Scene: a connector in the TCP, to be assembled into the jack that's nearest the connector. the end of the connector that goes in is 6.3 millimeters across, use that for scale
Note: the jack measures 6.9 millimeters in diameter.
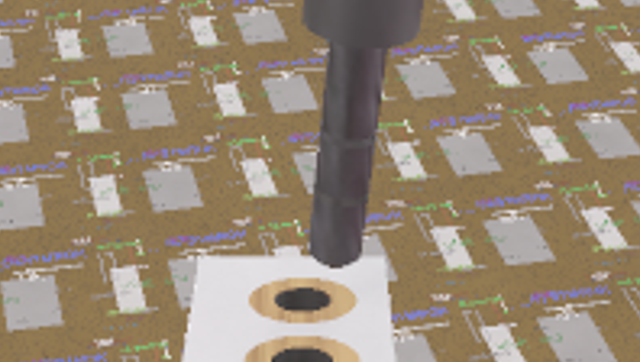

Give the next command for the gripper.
Swing the connector's tail end 5.0 degrees left and 10.7 degrees away from the camera, pivoting on its tip. Move the connector 3.7 mm left and 1.5 mm toward the camera. Then slide it straight in.
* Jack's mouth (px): (302, 300)
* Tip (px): (333, 257)
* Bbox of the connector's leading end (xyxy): [315, 246, 352, 268]
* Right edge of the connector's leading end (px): (352, 258)
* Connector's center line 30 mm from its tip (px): (361, 21)
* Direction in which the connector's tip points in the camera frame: [-0.09, 0.77, 0.63]
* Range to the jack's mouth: 18.1 cm
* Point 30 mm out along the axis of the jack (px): (302, 50)
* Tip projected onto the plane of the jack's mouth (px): (333, 294)
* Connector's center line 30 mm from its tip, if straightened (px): (335, 2)
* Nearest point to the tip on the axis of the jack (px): (302, 262)
